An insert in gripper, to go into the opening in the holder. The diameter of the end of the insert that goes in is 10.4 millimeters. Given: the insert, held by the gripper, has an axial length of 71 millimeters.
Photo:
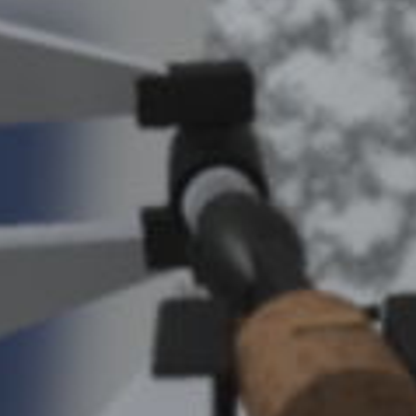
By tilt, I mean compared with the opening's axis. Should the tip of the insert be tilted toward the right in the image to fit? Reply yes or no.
yes

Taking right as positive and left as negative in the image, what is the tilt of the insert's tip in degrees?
-8°
